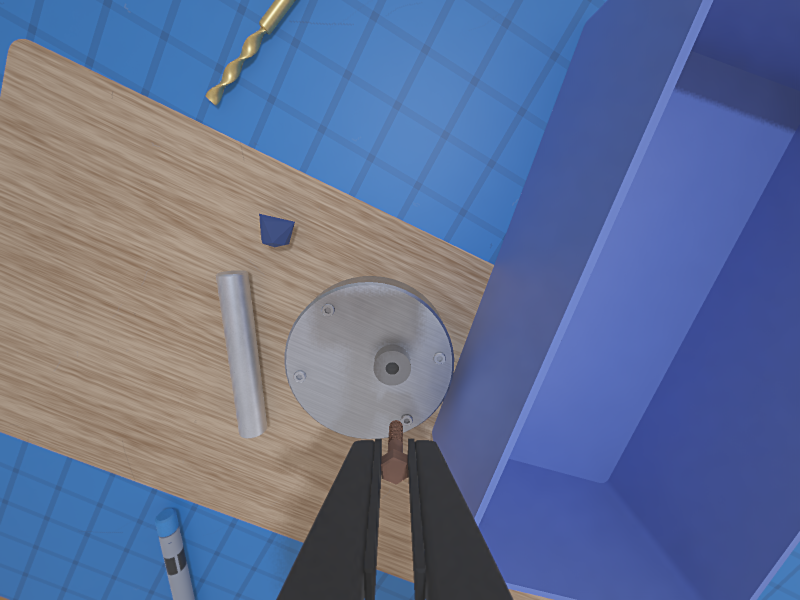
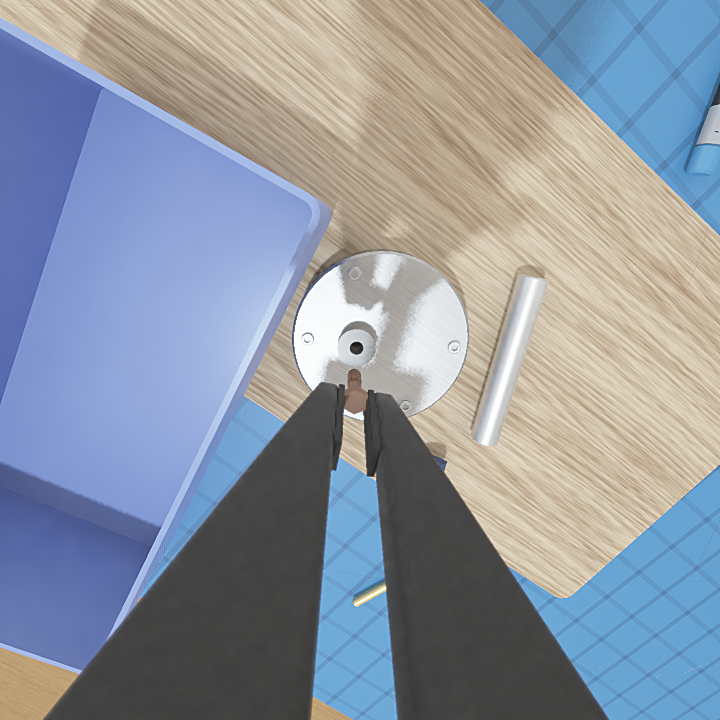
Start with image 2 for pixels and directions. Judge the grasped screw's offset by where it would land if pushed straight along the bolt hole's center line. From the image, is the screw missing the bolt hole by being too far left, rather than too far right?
Yes
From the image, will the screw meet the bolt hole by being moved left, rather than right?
No
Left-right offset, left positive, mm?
1.2 mm
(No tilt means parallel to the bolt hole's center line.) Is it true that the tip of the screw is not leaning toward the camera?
No
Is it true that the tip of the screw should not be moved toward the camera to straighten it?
Yes
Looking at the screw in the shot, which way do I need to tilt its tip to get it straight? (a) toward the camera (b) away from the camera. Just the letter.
b
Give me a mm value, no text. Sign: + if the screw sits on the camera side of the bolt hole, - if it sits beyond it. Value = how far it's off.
2.2
